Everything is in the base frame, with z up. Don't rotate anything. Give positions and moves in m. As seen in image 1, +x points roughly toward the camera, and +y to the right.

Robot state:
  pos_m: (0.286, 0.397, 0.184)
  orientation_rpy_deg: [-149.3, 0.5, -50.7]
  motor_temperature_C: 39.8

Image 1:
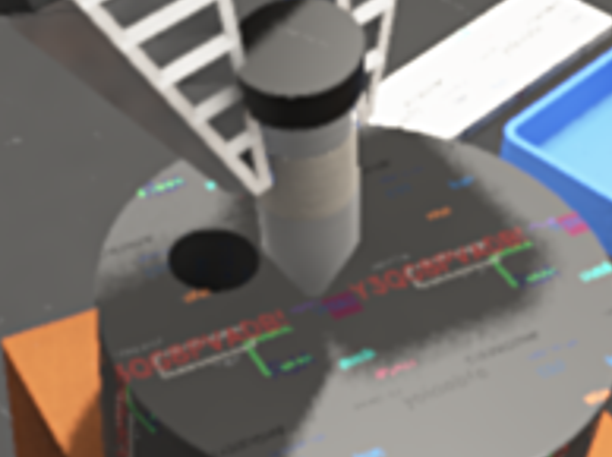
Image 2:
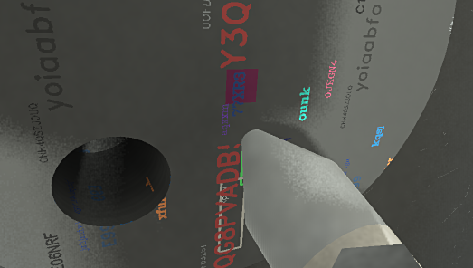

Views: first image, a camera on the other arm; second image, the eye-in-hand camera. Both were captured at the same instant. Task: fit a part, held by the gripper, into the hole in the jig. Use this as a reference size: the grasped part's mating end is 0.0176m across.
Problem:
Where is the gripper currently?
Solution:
(0.286, 0.397, 0.184)
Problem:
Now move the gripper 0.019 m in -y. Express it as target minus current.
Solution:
(0.000, -0.019, 0.000)
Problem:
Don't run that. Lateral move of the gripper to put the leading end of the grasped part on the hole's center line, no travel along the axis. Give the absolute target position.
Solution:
(0.269, 0.380, 0.184)
